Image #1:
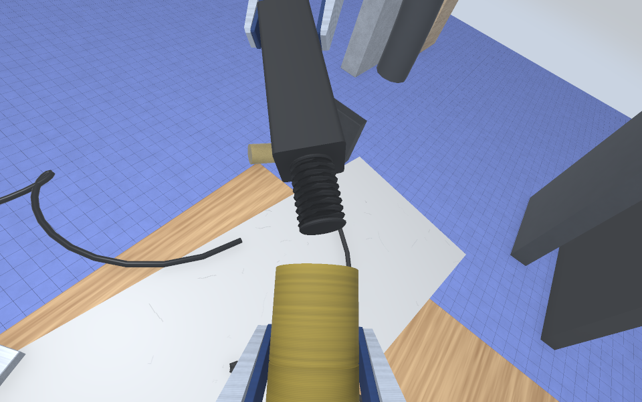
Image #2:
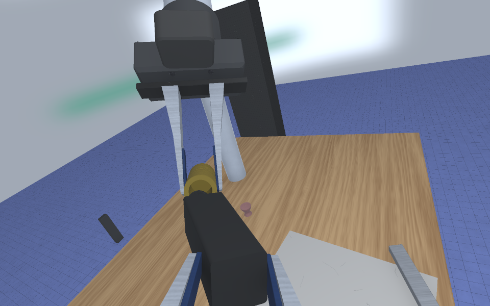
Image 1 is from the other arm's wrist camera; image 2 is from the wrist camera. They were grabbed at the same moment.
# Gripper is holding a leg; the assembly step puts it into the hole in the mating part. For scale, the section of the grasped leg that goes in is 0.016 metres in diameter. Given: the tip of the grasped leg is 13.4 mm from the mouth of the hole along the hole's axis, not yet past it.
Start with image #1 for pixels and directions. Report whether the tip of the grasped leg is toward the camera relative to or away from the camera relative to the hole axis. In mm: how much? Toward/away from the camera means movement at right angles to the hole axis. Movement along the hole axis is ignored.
Away, 2.8 mm

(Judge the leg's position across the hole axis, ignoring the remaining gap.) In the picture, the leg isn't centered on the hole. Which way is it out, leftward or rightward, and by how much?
Rightward, 1.4 mm

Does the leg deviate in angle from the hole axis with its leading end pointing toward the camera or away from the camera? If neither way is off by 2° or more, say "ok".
ok

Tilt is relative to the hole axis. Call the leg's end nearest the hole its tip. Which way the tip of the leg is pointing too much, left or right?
It points too much to the right.
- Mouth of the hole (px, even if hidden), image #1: (317, 269)
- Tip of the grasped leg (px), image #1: (323, 228)
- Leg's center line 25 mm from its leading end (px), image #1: (310, 160)
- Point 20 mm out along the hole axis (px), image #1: (319, 206)
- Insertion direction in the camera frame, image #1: [-0.03, 0.94, -0.33]
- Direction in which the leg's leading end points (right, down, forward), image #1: [0.17, 0.93, -0.34]
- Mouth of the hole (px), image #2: (200, 191)
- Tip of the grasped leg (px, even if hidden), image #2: (198, 200)
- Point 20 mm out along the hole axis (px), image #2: (199, 199)
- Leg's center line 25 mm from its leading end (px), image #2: (204, 213)
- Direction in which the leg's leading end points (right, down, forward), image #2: [-0.34, -0.13, 0.93]
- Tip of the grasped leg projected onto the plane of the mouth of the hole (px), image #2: (198, 194)
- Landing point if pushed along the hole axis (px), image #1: (321, 270)

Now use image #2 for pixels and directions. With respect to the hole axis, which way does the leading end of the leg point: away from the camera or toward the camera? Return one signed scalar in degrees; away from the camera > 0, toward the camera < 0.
+2

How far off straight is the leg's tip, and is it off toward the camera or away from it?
2°, away from the camera

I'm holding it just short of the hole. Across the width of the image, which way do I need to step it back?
To the right.
